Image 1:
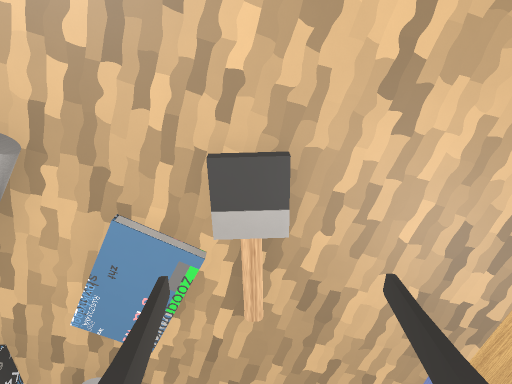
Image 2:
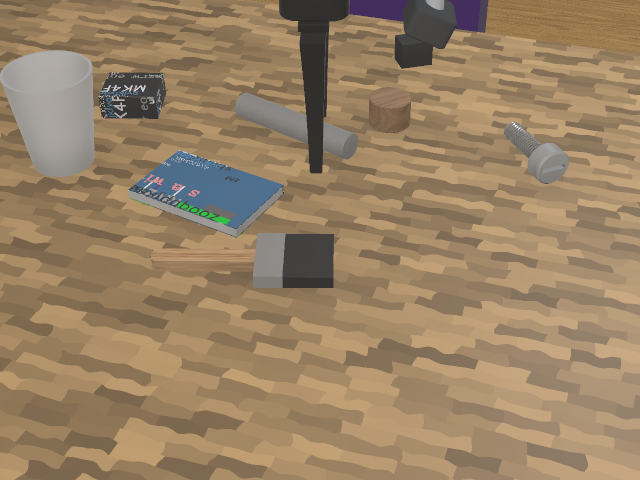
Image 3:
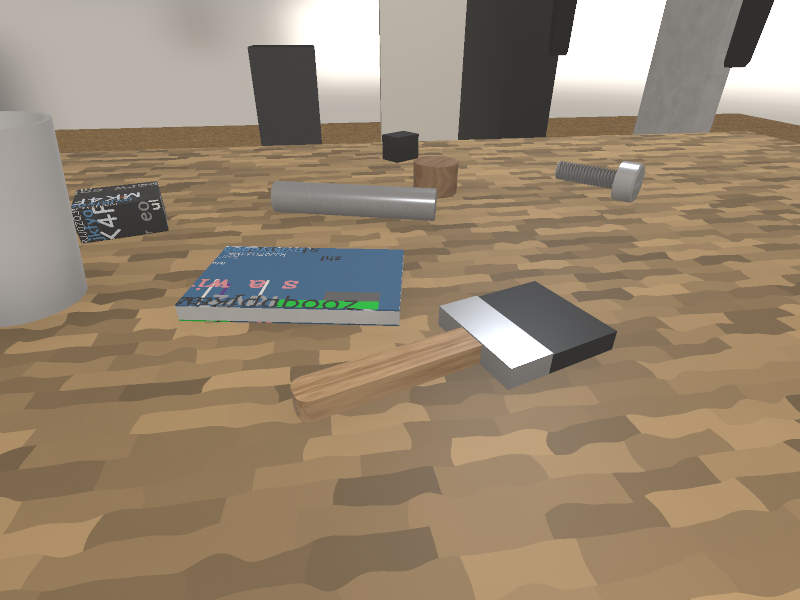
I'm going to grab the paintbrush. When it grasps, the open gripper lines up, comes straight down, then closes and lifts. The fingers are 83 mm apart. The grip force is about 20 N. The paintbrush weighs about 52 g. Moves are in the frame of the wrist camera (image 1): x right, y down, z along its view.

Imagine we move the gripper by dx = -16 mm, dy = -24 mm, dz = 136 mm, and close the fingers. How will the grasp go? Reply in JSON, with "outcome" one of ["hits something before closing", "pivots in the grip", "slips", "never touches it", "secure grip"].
{"outcome": "secure grip"}

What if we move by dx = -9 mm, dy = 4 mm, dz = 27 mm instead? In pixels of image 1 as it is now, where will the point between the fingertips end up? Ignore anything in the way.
[253, 275]

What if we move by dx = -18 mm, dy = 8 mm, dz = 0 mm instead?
[231, 303]

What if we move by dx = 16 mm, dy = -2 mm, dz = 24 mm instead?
[307, 262]

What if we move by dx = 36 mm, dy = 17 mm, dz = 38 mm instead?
[342, 293]
